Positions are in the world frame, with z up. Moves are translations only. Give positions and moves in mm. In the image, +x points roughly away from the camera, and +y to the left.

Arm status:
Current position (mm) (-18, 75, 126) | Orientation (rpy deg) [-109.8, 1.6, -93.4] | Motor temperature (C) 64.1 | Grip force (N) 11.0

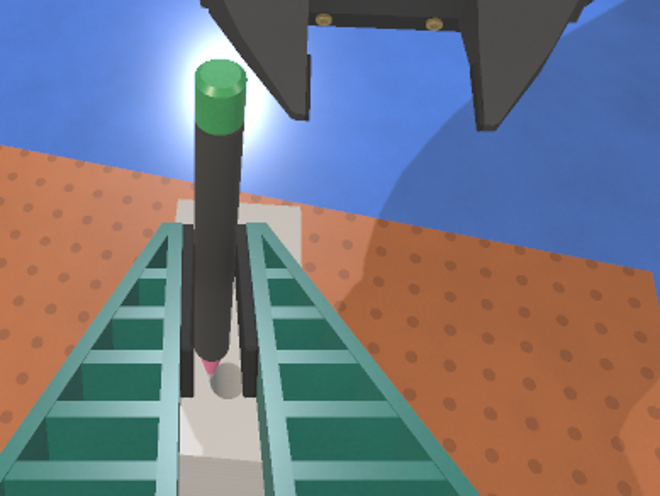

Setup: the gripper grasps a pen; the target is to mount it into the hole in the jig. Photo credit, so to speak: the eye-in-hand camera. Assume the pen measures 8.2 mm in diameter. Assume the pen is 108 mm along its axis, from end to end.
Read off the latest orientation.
[-109.8, 1.6, -93.4]
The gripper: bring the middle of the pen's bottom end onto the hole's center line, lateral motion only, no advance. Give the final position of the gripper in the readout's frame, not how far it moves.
(-18, 71, 126)
